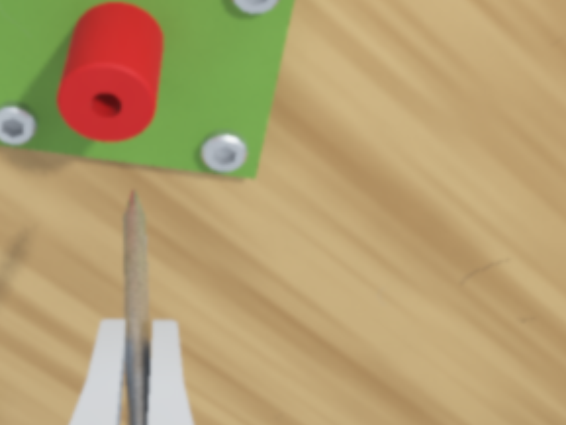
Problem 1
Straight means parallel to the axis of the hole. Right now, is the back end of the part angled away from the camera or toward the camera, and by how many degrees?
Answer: Away from the camera, 10 degrees

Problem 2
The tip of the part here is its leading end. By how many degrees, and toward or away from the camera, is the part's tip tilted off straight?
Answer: 10 degrees, toward the camera.

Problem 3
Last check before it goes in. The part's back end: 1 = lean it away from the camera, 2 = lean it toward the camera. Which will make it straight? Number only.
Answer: 2

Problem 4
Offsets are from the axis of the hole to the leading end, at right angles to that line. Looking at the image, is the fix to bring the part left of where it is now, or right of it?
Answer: The fix is to bring it left.

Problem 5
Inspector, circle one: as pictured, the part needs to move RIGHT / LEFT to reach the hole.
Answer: Left

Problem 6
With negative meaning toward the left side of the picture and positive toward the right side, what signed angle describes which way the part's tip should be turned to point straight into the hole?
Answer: +8°

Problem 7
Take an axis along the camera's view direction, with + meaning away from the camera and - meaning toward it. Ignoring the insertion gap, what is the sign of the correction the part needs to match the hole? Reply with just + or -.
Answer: -

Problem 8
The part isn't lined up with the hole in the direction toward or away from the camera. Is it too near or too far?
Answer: Too far
